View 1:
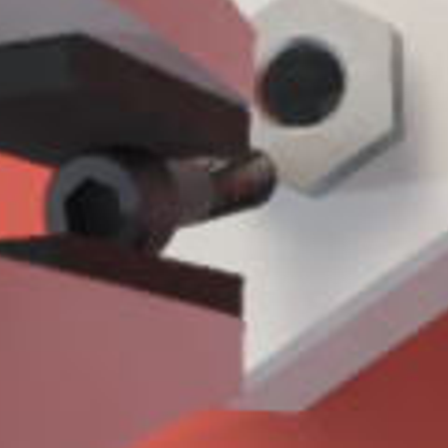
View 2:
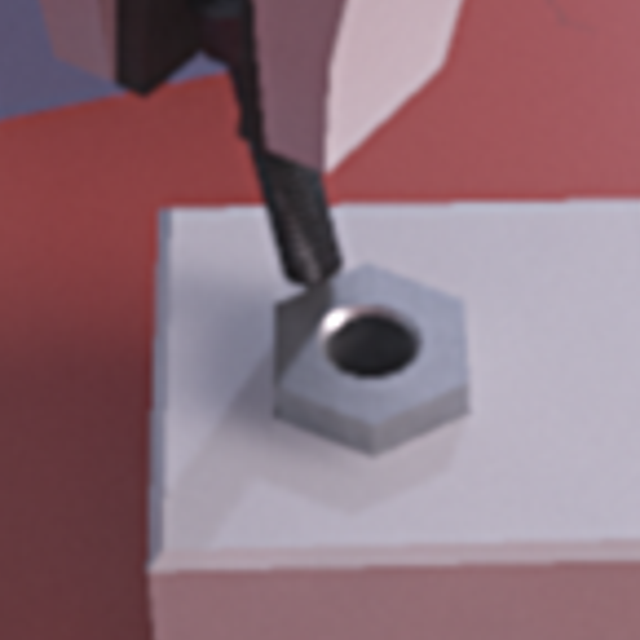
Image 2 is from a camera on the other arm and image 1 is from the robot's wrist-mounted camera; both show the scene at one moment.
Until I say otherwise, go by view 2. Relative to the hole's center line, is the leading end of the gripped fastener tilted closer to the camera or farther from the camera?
closer
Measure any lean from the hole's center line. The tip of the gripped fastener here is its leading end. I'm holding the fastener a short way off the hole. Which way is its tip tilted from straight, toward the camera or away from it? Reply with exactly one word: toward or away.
toward
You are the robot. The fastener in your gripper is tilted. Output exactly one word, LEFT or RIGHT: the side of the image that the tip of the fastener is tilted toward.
RIGHT
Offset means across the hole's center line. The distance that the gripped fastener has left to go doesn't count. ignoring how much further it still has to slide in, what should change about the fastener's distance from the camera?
make it closer
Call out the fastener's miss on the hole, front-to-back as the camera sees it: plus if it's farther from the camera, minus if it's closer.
+5.5 mm
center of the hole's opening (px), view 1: (299, 84)
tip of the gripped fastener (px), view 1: (249, 177)
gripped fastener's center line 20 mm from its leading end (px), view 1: (97, 211)
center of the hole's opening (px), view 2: (370, 341)
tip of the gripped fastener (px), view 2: (314, 270)
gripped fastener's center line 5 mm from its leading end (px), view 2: (296, 203)
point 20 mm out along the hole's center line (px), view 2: (369, 90)
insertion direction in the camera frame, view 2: [-0.01, 0.65, 0.76]
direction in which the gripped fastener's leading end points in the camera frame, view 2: [0.19, 0.75, 0.63]
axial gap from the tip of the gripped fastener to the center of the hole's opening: 0.6 mm
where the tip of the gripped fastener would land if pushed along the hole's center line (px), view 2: (314, 277)
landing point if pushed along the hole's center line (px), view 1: (252, 179)
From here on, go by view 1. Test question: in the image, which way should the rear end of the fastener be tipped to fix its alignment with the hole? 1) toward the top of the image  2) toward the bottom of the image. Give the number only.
1
